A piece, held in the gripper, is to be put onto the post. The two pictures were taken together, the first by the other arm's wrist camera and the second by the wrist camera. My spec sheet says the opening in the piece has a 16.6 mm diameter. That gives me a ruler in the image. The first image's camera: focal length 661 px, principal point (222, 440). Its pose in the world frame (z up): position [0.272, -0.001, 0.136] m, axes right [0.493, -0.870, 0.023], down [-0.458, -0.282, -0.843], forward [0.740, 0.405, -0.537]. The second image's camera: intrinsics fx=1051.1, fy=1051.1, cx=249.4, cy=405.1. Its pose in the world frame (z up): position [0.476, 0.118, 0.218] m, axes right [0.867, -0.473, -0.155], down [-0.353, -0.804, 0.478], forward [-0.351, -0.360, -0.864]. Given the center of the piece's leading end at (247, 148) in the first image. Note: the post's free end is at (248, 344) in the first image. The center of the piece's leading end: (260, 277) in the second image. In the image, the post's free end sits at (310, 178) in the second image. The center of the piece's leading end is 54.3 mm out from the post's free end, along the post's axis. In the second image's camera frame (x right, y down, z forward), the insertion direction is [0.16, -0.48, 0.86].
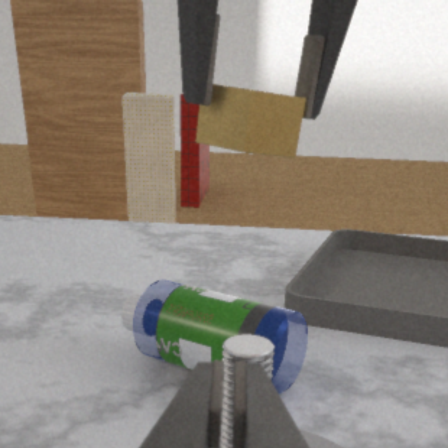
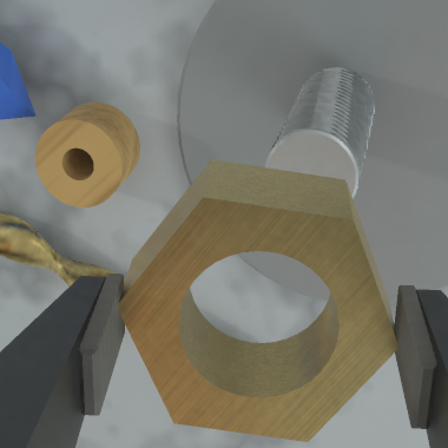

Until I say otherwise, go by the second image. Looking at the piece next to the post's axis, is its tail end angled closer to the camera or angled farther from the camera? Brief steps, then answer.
Leading end at (260, 277)
10 mm back along its center line: (259, 313)
If it were straight, that would be at (247, 312)
The difference has a component of 3.7 px closer to the camera
At about 8.53 px/mm, that's 3.7 / 8.53 = 0.4 mm
Its tail end leans asin(0.4 / 10) = 2° that way, so its leading end points farther from the camera
Final answer: Closer

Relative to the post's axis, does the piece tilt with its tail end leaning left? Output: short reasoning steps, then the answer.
Leading end at (260, 277)
10 mm back along its center line: (259, 313)
If it were straight, that would be at (247, 312)
The difference has a component of 11.6 px right
At about 9.41 px/mm, that's 11.6 / 9.41 = 1.2 mm
Its tail end leans asin(1.2 / 10) = 7° that way, so its leading end points left
Final answer: No

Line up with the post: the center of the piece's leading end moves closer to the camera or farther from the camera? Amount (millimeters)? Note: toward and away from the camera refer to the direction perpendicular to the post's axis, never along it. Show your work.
The second image: leading end at (260, 277), post at (310, 178)
The first image: leading end at (247, 148), post at (248, 344)
Let g be the gap along the axis, d the offset away from the second image's camera, and s the offset to the right in the second image
s ≈ -1.6 mm
In the second image it looks 12.3 mm out along the axis: 0.3 g + 0.95 d + 0.01 s = 12.3
In the first image it looks 51.0 mm out along the axis: 0.91 g - 0.39 d + 0.11 s = 51.0
Solving: g = 54.4 mm, d = -4.2 mm
Final answer: Farther, 4.2 mm

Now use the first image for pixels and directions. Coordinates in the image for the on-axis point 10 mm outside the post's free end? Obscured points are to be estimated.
(250, 313)

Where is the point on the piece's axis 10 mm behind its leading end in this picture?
(253, 106)

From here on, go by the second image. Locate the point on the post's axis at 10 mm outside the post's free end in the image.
(303, 197)

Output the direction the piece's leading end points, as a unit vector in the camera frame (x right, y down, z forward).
[0.02, -0.48, 0.88]

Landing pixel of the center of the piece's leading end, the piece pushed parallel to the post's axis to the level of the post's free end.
(310, 150)

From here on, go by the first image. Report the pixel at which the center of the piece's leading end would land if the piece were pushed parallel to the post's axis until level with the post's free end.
(240, 339)
